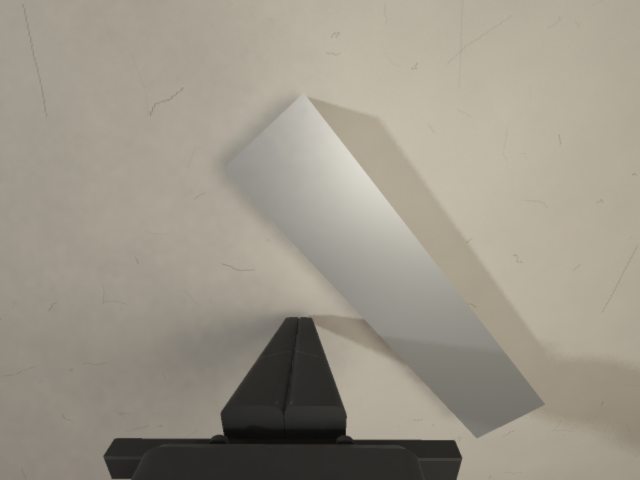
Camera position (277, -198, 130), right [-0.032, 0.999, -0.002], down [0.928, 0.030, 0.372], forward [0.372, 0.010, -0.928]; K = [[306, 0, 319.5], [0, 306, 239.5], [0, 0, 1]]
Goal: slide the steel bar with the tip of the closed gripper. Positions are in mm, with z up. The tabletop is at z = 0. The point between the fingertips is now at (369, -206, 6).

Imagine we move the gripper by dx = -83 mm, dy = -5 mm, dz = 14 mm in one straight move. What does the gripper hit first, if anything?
The steel bar

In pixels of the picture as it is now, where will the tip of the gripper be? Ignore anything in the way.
(284, 144)

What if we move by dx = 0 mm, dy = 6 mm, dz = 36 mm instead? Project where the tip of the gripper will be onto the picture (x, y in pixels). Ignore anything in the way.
(309, 379)
